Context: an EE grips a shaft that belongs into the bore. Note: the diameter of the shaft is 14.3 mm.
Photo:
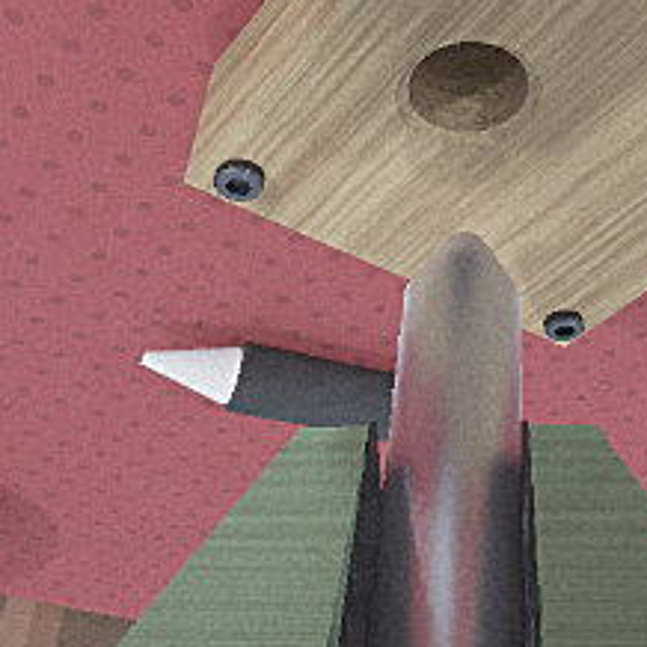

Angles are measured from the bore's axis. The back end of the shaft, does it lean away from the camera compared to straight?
No
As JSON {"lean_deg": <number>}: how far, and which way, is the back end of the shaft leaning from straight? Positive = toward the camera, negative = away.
{"lean_deg": 3}
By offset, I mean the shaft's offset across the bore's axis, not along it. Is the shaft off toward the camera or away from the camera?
away from the camera
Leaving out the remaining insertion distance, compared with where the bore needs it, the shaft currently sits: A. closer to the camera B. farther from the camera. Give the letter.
B
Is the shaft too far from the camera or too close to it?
Too far from the camera, by 16 mm.
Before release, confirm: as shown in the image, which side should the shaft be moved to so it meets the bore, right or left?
Right
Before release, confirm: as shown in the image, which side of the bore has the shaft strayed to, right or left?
Left
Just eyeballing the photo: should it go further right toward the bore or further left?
It should go further right.
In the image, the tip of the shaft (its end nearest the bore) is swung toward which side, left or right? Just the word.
right
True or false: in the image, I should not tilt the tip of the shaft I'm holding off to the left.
False
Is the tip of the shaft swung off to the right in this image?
Yes.
